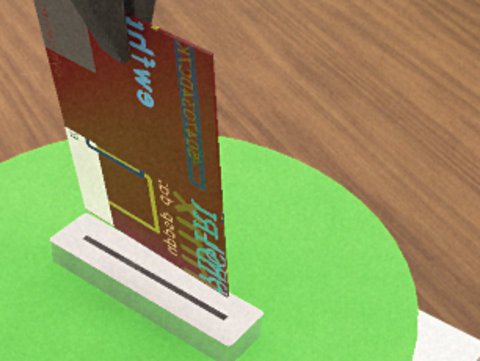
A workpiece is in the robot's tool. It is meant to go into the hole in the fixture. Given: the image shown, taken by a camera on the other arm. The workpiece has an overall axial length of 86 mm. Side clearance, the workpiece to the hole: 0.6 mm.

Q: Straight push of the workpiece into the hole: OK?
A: Not yet. Tilt the workpiece's back end 5 degrees right and 10 degrees away from the camera, pivoting on its bottom. Move the workpiece 0.9 mm left and 2.3 mm away from the camera. Then push it straight in.
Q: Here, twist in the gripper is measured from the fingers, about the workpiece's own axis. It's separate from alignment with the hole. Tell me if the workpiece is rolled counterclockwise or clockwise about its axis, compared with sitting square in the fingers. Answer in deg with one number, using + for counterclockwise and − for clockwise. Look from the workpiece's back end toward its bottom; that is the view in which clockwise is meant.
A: 10
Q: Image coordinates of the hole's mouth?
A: (151, 274)
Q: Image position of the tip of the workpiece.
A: (154, 251)
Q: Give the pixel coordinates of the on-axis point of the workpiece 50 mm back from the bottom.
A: (133, 127)
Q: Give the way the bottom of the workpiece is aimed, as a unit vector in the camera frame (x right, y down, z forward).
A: [0.12, 0.62, 0.77]
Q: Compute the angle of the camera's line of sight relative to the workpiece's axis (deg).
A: 38 degrees
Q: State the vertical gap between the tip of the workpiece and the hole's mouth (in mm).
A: 11.4 mm
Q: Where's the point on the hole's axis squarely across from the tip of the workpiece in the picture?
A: (151, 245)
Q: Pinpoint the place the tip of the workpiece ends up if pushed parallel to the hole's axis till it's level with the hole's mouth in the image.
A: (154, 279)
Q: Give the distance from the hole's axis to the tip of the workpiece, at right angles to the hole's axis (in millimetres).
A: 2.5 mm
